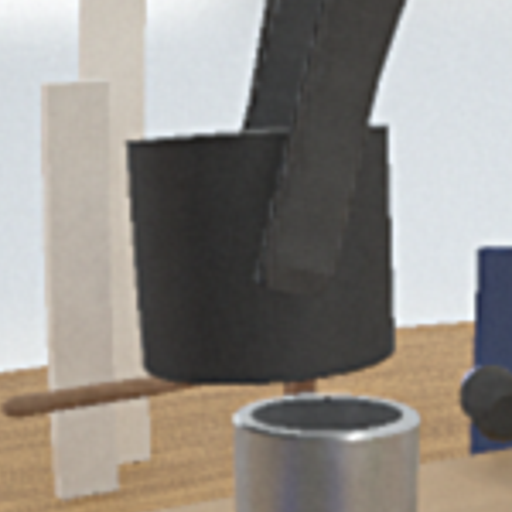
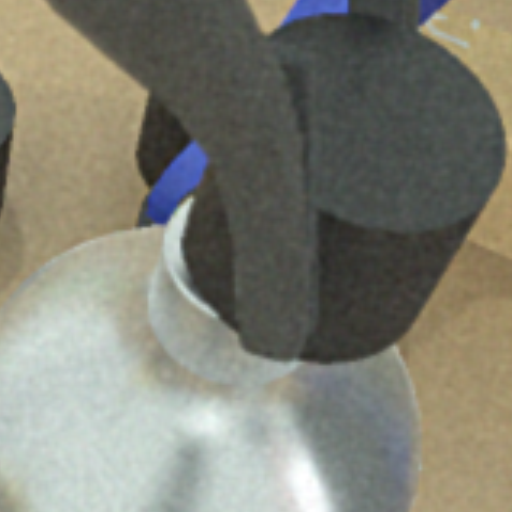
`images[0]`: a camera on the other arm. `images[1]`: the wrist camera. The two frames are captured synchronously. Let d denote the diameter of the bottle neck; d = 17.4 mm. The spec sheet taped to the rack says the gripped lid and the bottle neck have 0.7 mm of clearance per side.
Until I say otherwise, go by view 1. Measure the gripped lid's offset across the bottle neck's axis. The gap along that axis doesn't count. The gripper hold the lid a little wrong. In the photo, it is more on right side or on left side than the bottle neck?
Left side
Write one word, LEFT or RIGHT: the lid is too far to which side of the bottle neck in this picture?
LEFT
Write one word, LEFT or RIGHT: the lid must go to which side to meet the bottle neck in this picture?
RIGHT
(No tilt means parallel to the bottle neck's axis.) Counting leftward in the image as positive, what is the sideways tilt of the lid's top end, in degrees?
3.4°
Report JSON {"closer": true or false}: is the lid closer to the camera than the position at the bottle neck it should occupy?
{"closer": false}
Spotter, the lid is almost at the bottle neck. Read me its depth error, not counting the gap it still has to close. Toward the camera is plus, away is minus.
-1.3 mm
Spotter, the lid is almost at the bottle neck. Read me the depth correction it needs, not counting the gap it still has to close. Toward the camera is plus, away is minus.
+1.3 mm
